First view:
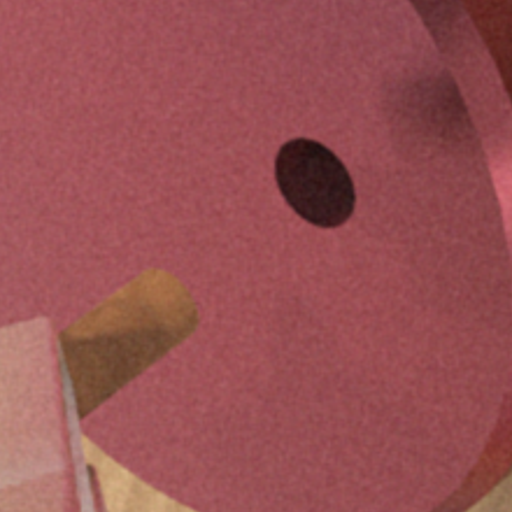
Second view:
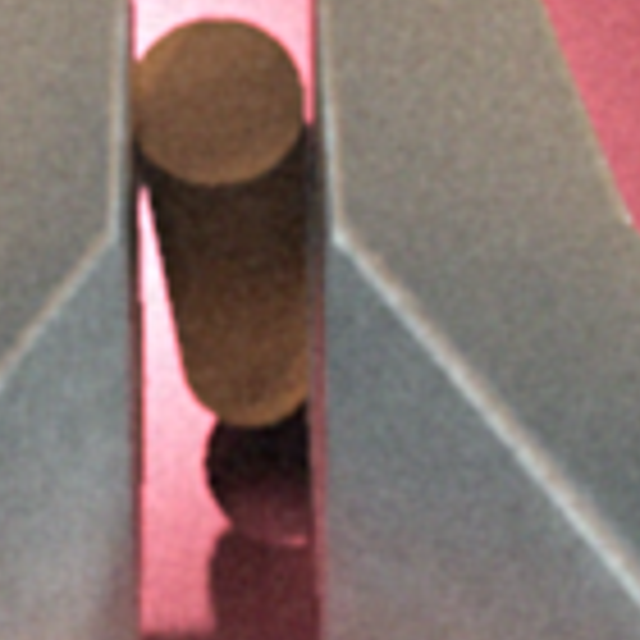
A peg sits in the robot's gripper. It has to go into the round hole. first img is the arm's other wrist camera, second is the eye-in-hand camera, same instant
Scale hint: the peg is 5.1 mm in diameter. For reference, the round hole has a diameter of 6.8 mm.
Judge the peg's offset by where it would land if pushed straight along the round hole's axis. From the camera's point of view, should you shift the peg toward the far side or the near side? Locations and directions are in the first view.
The near side
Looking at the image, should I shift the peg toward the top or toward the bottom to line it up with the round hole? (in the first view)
Shift it toward the top of the image.
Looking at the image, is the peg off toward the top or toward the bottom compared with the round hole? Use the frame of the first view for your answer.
It's off toward the bottom of the image.
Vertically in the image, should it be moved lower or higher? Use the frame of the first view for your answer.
Higher
